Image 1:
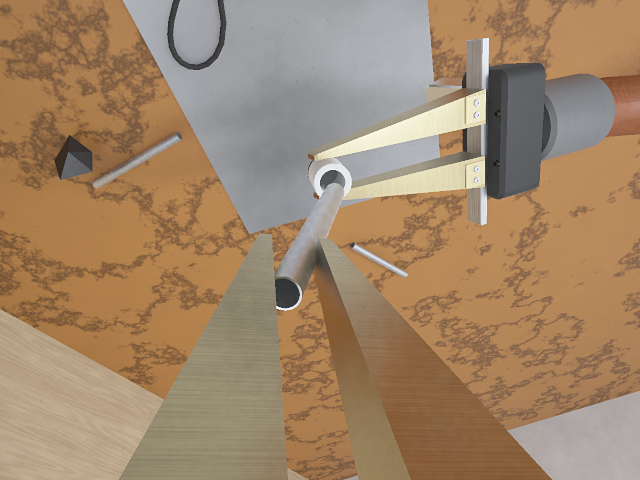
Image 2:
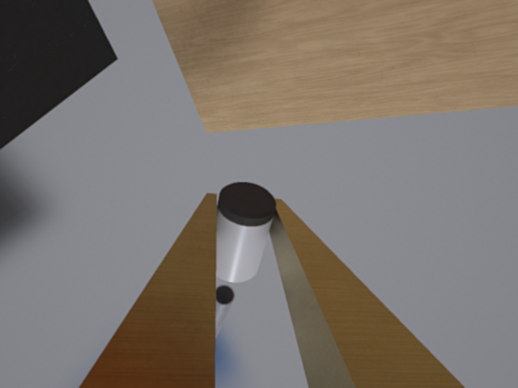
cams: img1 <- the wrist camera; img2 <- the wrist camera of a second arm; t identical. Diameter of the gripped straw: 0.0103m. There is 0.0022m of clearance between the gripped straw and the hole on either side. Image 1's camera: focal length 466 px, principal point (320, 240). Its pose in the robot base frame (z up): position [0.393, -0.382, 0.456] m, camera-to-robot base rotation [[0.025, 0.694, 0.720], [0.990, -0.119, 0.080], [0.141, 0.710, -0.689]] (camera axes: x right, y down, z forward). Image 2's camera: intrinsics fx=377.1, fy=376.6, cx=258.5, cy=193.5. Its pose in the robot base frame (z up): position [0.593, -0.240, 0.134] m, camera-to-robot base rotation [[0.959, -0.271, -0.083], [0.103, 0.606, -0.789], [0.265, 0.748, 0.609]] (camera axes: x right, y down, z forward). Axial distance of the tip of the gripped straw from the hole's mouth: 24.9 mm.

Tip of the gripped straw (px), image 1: (334, 192)
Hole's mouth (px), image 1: (332, 182)
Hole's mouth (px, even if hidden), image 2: (233, 262)
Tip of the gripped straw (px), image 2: (224, 294)
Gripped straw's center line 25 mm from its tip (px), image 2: (216, 313)
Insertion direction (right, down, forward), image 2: [0.20, -0.79, -0.58]
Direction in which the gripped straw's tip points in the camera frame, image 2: [0.23, -0.61, -0.76]
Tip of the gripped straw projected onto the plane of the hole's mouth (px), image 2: (232, 258)
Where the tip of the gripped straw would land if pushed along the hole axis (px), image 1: (328, 183)
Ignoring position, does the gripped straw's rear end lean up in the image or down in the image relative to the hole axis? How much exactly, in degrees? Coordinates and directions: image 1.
Down, 0.4 degrees
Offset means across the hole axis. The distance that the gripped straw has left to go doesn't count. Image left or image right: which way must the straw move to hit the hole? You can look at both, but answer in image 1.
Image right
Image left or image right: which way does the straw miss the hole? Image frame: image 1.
Image left
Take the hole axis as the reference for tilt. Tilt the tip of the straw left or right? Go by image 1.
Left
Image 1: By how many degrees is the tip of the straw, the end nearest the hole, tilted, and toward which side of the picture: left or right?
15.0° to the right
